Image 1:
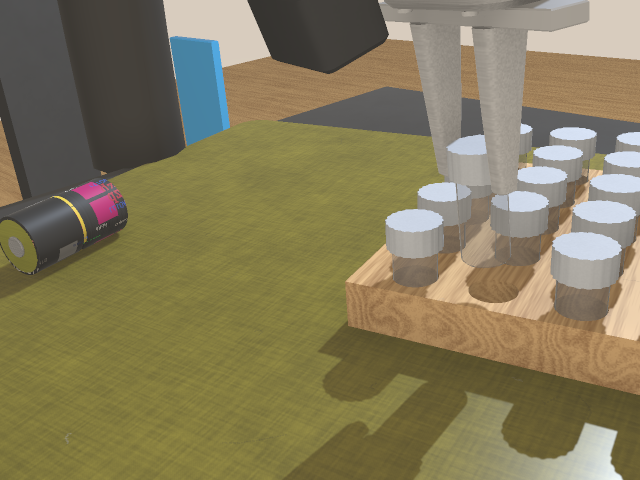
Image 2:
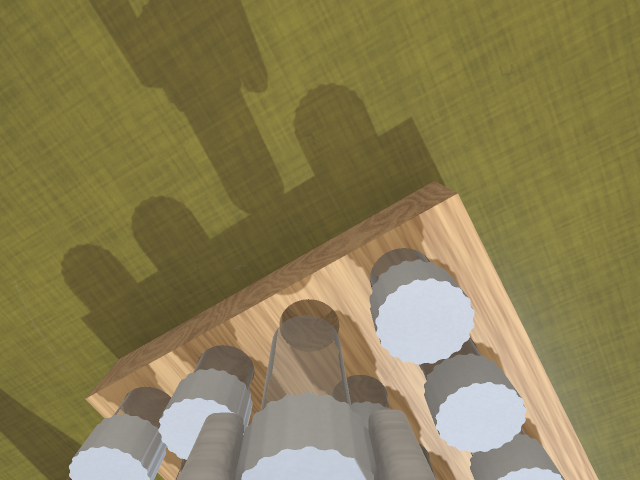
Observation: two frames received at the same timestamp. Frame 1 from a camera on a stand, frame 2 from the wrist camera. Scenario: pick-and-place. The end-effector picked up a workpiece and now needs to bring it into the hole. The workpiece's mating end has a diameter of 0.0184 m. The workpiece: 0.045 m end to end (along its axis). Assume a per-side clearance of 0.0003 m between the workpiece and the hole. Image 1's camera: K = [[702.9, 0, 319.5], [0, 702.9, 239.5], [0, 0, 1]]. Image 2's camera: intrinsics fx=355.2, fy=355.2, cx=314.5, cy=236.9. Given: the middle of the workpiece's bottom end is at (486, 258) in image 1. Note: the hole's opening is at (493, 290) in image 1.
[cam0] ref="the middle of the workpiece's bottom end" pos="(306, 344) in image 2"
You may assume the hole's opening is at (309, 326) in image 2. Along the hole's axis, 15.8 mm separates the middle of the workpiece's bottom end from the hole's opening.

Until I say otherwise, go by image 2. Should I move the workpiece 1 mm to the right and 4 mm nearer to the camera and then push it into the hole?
No. That move goes the wrong way. Swing the workpiece's back end 2 degrees to the left and 3 degrees further from the camera, pivoting on its leading end. Move the workpiece 1 mm to the right and 4 mm further from the camera. Then push it straight in.
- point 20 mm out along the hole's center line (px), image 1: (494, 244)
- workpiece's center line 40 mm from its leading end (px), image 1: (480, 157)
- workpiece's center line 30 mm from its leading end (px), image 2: (306, 431)
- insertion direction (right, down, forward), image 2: [0.02, -0.31, 0.95]
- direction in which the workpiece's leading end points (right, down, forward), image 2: [-0.03, -0.26, 0.97]
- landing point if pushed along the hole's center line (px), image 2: (308, 313)
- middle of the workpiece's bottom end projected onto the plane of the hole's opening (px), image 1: (485, 294)
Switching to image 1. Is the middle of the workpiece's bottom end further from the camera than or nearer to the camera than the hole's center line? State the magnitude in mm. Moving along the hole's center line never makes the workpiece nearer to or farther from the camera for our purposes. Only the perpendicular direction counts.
nearer, 3 mm
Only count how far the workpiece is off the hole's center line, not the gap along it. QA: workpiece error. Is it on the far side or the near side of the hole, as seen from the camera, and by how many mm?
Near side, 3 mm
